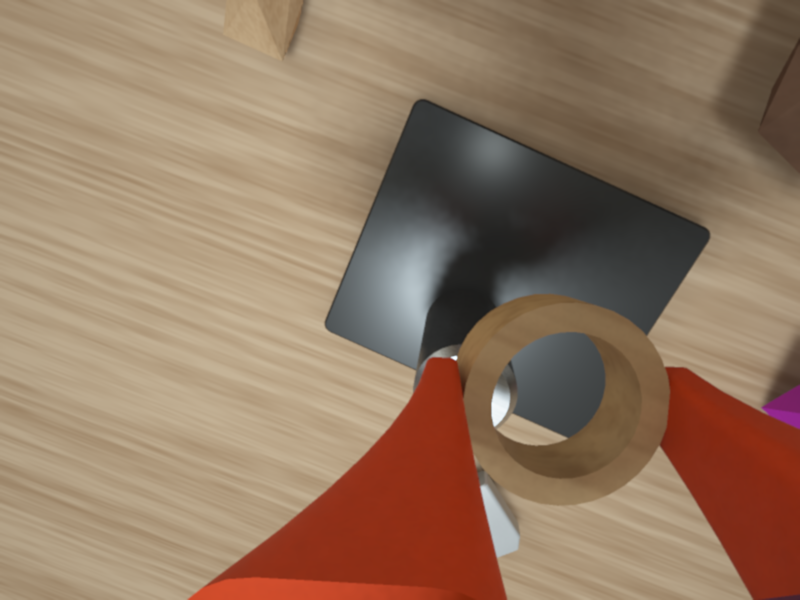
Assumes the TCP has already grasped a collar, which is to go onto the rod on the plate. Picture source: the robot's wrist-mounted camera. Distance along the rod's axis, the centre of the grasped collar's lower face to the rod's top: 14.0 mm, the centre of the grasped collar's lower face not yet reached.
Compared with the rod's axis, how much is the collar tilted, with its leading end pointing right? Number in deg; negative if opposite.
-10
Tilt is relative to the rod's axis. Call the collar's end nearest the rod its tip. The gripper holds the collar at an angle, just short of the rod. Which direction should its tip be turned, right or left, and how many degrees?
Right, 10 degrees
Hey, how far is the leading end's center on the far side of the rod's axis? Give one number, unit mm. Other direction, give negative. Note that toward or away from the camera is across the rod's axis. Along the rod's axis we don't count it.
-8.1
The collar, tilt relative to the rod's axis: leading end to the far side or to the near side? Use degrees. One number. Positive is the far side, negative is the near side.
9
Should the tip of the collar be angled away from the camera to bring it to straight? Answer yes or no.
no
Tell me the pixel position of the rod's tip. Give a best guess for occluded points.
(464, 396)
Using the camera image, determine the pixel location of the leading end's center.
(541, 382)
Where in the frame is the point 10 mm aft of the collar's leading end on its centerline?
(558, 399)
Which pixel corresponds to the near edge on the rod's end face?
(457, 356)
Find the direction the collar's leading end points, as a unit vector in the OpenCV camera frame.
[-0.03, -0.11, 0.99]
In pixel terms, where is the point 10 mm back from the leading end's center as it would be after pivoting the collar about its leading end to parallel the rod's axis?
(550, 408)
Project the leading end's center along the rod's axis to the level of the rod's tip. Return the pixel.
(531, 354)
